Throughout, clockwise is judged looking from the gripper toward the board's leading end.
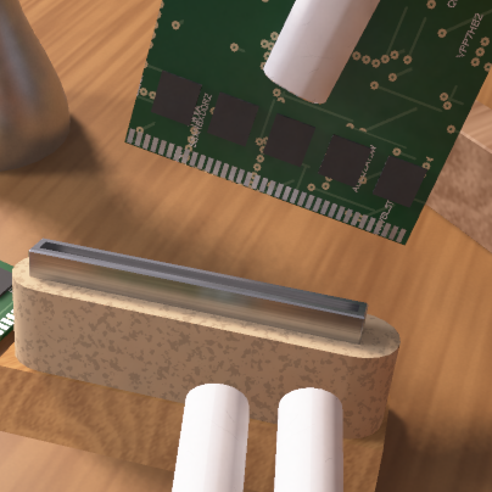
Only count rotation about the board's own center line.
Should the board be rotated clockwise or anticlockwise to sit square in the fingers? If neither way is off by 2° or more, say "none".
Clockwise
